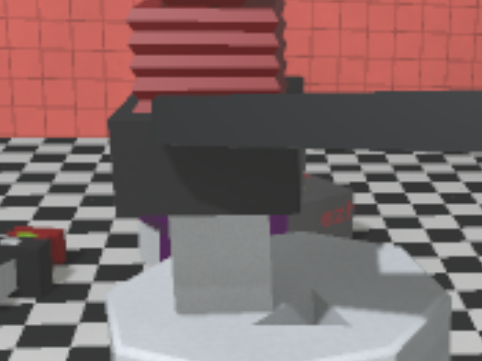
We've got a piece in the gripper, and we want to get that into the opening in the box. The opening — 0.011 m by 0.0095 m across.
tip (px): [227, 301]
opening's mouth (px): [305, 312]
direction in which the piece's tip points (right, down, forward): [-0.03, 0.95, 0.30]
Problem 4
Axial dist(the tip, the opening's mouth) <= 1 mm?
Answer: yes
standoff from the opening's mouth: 0.2 mm
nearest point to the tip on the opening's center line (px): [305, 311]
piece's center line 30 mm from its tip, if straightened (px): [209, 38]
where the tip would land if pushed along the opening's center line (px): [227, 303]
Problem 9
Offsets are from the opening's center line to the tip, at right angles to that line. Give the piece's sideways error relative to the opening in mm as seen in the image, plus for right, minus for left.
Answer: -8.5 mm
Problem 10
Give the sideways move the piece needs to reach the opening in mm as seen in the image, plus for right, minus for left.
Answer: +8.5 mm
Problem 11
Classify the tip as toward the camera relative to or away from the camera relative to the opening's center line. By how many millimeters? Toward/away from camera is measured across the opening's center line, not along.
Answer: away, 4.1 mm
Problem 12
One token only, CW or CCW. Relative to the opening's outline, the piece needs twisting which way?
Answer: CW
